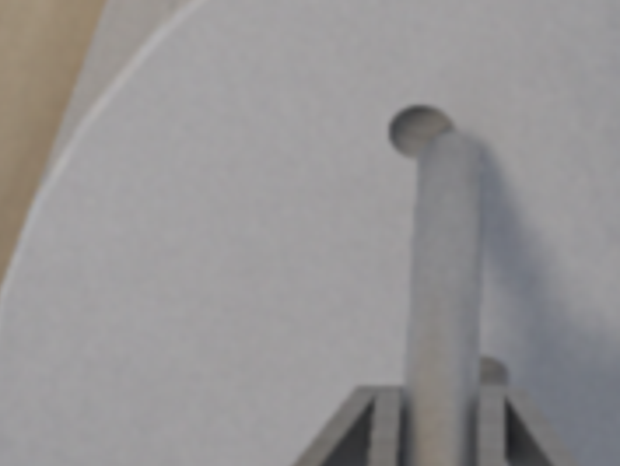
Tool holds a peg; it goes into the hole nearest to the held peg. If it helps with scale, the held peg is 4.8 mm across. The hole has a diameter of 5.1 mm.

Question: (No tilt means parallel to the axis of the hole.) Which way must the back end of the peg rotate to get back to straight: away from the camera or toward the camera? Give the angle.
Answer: Toward the camera, 5°
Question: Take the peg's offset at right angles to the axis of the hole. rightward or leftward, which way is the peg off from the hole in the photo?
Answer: rightward
